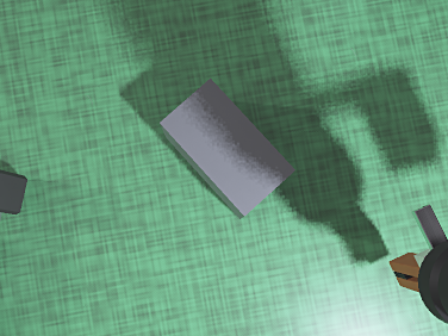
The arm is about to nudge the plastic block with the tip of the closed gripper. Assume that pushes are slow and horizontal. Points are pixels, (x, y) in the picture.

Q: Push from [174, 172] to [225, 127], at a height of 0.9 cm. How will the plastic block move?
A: It slides, and turns clockwise by about 45° (seen from above).
